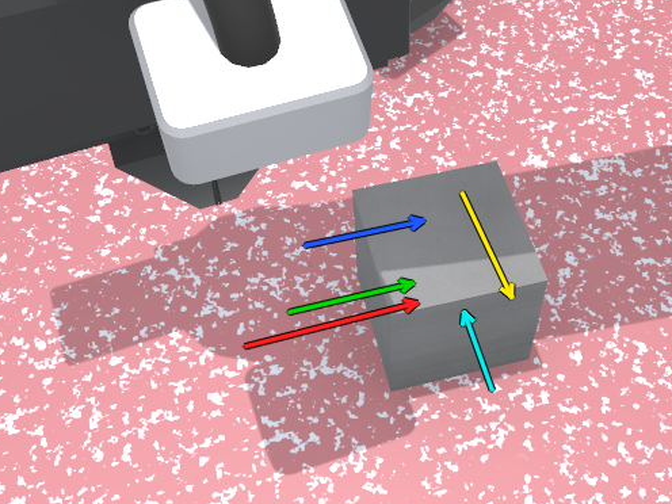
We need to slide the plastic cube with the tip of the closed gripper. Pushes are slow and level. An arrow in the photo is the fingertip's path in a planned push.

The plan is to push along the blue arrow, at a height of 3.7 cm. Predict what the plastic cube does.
It slides, and turns clockwise by about 35° (seen from above).
